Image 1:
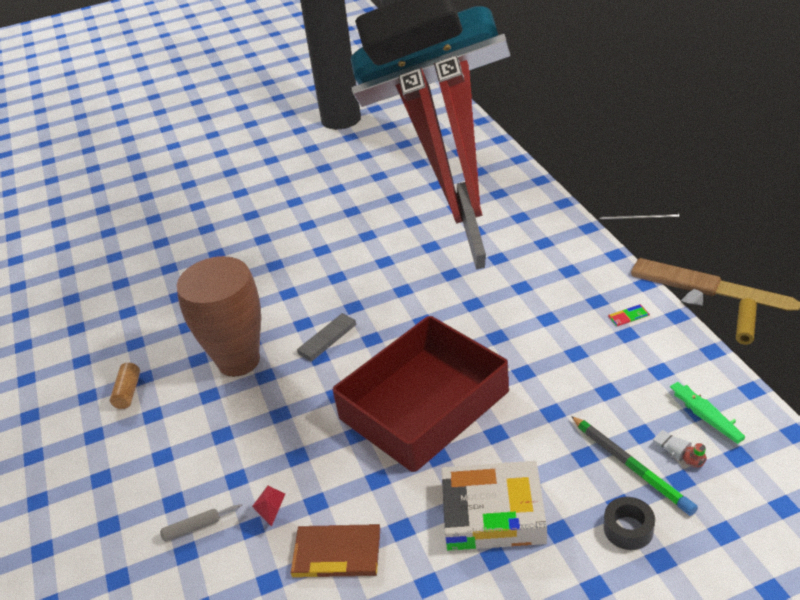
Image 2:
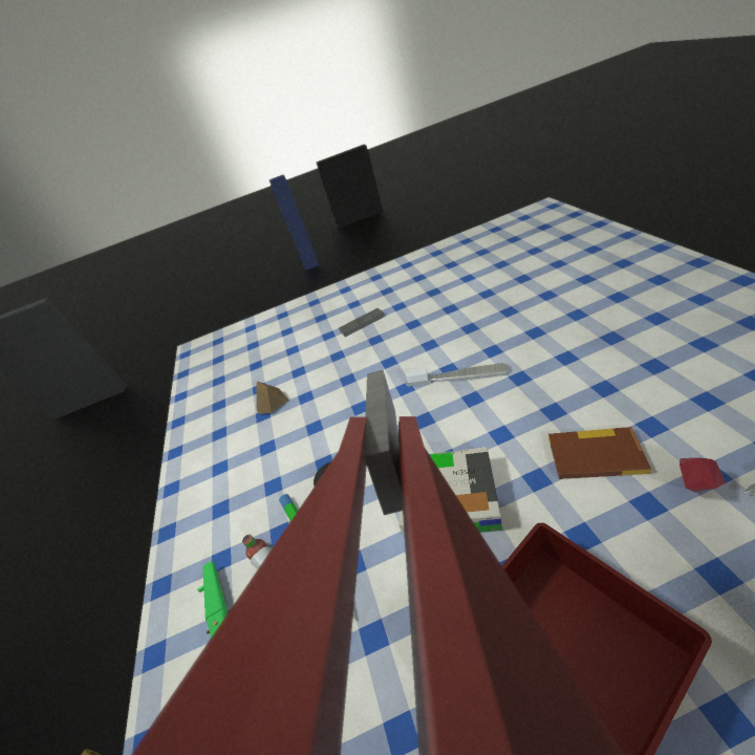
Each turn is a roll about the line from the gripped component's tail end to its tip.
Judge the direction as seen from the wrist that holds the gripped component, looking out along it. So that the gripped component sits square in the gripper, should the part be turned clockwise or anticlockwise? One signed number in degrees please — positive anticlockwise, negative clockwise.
-15
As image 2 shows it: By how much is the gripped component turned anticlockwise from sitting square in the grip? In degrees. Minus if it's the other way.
15
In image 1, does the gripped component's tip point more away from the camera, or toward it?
Toward
